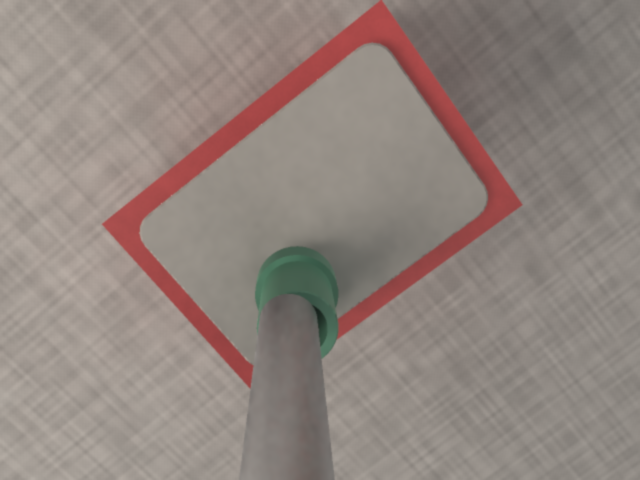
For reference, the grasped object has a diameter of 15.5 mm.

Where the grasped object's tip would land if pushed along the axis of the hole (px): [288, 315]
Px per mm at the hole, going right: 3.6
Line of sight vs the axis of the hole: 23.2°
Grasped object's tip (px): [288, 321]
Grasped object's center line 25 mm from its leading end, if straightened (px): [287, 363]
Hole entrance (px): [297, 329]
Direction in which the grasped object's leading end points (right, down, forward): [-0.04, -0.26, 0.96]
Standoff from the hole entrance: 0.4 cm
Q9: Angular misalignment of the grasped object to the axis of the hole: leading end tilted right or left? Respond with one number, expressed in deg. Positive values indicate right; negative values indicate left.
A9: 0.0
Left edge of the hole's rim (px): [267, 330]
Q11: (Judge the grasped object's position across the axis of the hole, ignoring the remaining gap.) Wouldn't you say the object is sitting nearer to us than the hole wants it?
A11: Yes
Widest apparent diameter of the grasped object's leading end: 58 px
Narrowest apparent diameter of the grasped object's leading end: 53 px
